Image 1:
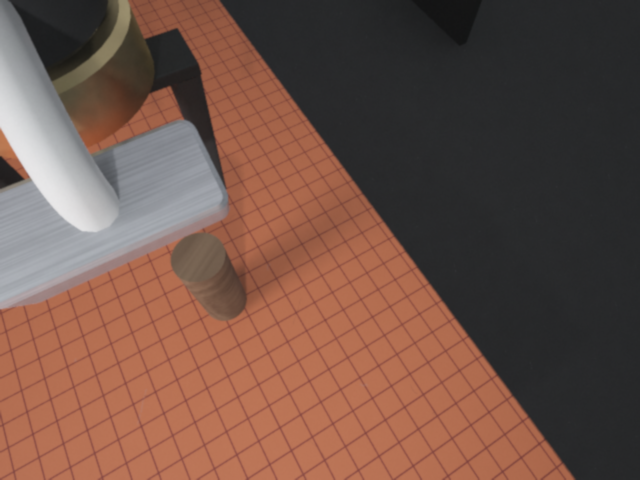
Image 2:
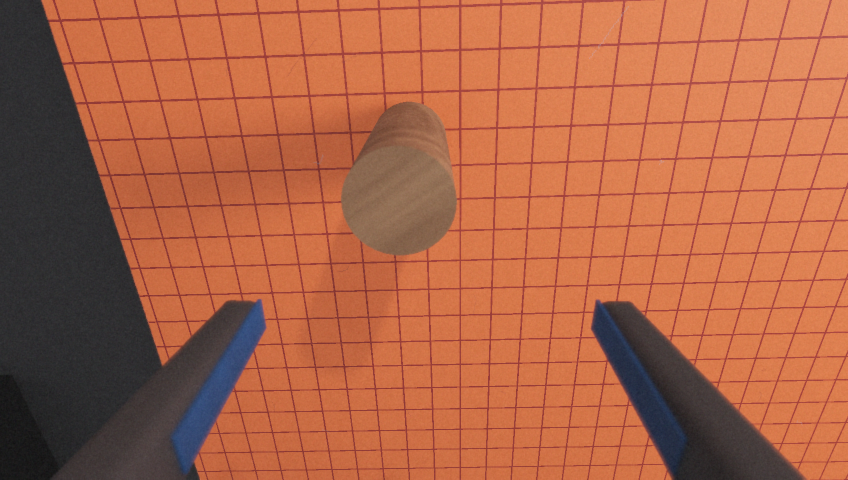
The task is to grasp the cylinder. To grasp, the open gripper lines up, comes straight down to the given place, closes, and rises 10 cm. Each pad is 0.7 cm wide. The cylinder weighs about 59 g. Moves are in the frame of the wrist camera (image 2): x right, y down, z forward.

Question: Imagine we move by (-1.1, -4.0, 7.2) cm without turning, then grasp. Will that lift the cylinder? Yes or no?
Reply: Yes
